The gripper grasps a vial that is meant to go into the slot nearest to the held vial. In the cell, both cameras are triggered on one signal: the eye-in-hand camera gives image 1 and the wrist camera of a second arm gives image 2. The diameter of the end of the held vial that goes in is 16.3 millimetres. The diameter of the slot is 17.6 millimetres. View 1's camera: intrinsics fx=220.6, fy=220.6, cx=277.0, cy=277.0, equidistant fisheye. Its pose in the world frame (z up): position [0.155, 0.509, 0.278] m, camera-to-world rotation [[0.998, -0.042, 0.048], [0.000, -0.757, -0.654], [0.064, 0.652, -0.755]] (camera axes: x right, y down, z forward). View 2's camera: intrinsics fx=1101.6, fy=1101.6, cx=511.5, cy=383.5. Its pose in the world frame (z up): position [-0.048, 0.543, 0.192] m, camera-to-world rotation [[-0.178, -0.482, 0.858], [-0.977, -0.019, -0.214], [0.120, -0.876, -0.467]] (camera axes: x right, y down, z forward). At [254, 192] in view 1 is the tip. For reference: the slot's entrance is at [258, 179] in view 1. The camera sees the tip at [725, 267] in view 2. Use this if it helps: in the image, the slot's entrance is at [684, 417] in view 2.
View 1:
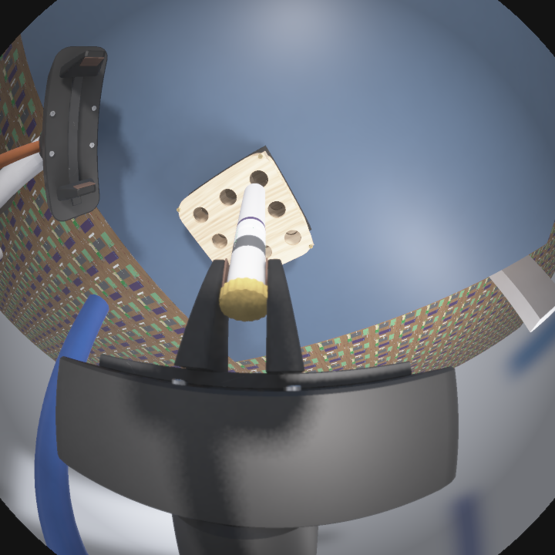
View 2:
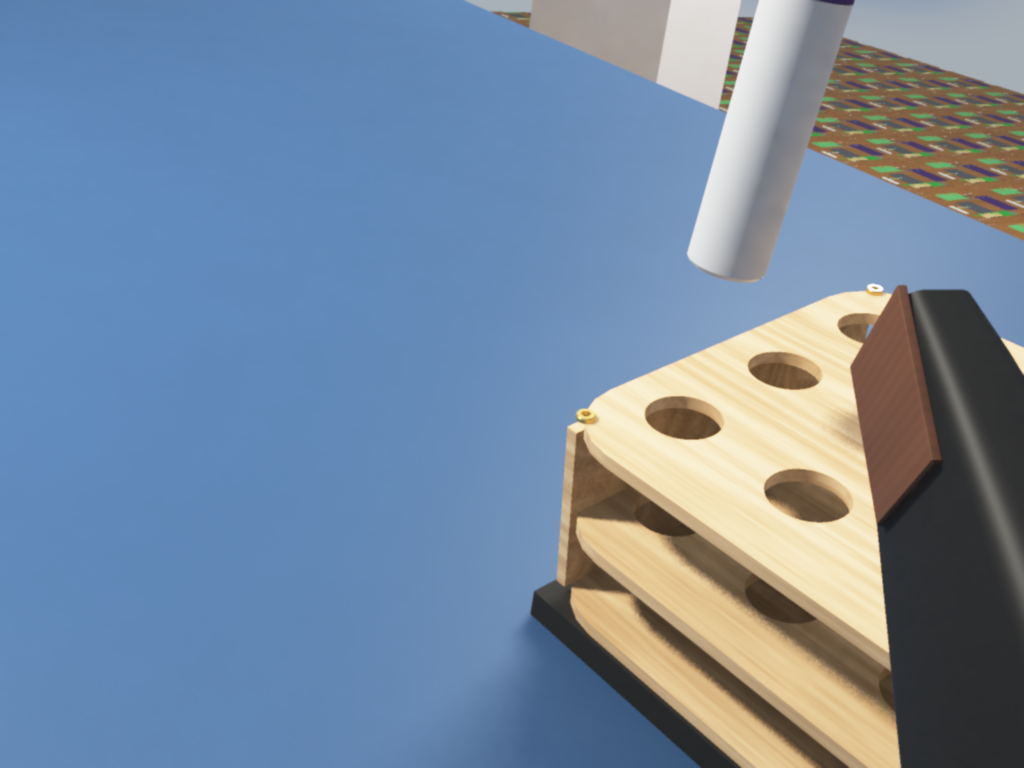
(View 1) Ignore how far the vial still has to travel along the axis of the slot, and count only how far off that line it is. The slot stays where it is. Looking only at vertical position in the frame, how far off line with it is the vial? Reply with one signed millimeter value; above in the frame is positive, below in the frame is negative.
-4.2 mm
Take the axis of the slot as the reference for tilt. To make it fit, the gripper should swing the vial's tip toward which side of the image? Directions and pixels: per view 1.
Right
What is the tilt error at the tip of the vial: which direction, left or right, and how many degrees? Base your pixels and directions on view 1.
Left, 2°
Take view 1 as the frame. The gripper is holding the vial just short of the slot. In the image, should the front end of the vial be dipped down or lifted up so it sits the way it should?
down
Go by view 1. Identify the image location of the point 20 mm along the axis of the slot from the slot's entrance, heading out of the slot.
[257, 183]
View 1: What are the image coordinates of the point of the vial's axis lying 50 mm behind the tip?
[251, 225]
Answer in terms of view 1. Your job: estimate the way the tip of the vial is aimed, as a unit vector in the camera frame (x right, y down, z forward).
[-0.05, -0.70, 0.71]
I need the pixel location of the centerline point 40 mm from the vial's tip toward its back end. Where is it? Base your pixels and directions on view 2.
[785, 70]
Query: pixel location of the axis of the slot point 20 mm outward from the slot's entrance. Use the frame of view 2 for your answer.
[695, 338]
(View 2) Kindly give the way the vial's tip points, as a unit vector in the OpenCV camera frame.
[-0.19, 0.86, 0.47]
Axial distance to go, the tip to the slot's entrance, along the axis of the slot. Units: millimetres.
36.8 mm
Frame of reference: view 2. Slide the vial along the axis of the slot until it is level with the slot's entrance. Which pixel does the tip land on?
[703, 417]
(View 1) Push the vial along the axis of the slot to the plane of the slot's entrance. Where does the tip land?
[258, 183]
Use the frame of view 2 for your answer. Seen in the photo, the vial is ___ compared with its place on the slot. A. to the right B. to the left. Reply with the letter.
A
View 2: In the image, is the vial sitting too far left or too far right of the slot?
Right
